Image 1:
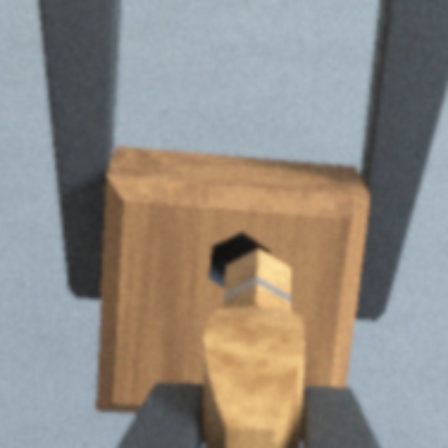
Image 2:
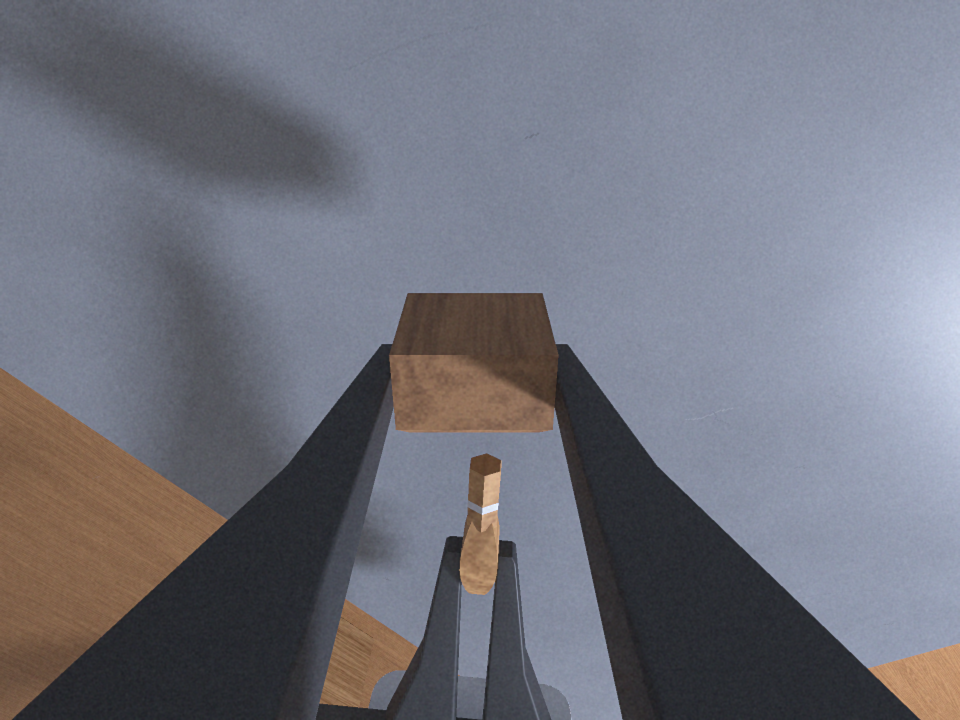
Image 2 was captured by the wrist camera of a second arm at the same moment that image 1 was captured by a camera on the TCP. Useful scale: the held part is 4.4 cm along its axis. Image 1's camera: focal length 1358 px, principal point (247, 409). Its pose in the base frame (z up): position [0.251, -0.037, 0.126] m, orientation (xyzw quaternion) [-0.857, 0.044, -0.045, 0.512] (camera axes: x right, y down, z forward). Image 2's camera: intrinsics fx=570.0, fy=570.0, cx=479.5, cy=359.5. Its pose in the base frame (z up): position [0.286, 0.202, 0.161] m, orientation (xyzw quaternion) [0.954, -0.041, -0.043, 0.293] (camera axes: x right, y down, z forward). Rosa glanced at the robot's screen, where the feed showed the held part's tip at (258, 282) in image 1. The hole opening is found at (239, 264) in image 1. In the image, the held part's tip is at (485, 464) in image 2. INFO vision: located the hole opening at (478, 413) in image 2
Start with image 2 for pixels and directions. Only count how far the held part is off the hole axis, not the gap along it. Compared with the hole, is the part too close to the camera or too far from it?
Too close
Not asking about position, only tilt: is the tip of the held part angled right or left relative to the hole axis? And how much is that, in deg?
3° right
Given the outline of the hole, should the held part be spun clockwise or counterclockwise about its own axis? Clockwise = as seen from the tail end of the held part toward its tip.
clockwise
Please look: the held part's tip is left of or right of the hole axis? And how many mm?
1.8 mm right
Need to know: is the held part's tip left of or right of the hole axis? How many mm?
1.8 mm right
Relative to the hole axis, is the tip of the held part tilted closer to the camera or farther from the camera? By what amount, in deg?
3° closer
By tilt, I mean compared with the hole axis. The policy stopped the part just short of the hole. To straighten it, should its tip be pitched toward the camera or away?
Its tip should be pitched away from the camera.
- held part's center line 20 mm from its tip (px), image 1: (255, 348)
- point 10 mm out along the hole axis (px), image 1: (241, 288)
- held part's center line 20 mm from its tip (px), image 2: (481, 524)
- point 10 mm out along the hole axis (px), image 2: (478, 449)
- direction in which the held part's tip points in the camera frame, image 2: [0.05, -0.85, -0.52]
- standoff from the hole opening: 13.0 mm
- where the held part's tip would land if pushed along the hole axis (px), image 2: (486, 418)
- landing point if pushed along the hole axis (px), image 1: (254, 252)
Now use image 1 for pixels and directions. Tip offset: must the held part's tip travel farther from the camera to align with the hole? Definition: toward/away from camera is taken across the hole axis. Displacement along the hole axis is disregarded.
yes
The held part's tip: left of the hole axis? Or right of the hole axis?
right
